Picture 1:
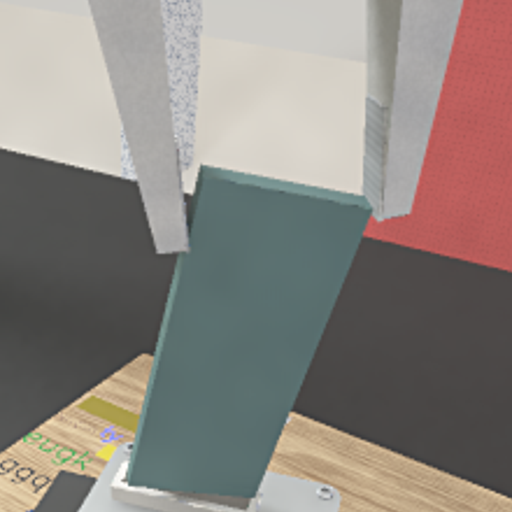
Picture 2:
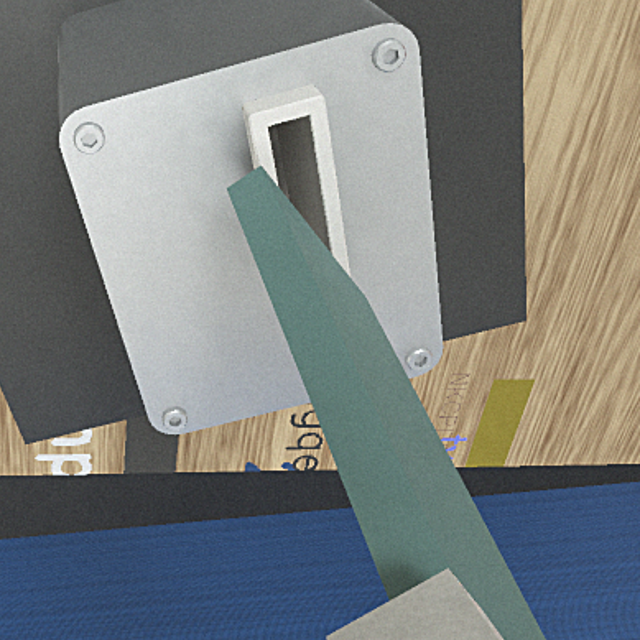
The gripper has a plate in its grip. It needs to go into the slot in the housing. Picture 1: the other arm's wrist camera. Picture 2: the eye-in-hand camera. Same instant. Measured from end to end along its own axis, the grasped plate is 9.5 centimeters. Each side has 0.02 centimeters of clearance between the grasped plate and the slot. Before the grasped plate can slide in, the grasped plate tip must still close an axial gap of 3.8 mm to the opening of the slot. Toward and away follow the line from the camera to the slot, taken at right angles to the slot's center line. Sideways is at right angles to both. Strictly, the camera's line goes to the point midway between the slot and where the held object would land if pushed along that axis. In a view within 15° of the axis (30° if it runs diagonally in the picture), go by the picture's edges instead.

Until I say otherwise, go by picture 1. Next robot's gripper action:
Swing the plate's tail end 10 degrees left, pivoting on its tip. Twist it 23 degrees clockwise, as seen from its tail end. Move the plate 1 mm left and 3 mm away from the camera. Then push it straight in.

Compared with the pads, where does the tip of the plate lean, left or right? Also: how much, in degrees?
Left, 19 degrees
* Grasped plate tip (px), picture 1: (191, 485)
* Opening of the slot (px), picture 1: (186, 488)
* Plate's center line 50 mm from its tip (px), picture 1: (234, 351)
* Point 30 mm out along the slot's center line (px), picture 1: (191, 410)
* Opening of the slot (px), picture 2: (306, 223)
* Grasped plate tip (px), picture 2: (300, 245)
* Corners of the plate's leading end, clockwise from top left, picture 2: (226, 187), (260, 164), (365, 296), (334, 314)
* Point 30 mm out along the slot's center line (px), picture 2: (356, 315)
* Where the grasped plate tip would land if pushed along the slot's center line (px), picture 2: (295, 235)
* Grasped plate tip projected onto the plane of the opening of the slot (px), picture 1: (190, 494)
